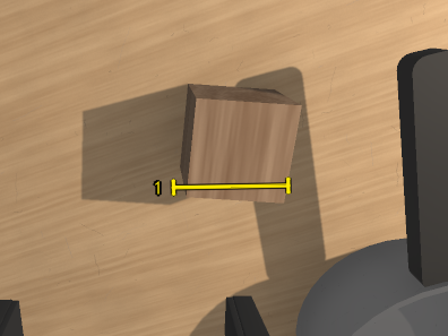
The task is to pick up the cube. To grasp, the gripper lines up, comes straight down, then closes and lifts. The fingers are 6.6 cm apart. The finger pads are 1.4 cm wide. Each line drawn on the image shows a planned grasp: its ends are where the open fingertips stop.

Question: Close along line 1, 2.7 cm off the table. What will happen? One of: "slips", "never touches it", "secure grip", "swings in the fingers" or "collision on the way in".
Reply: secure grip
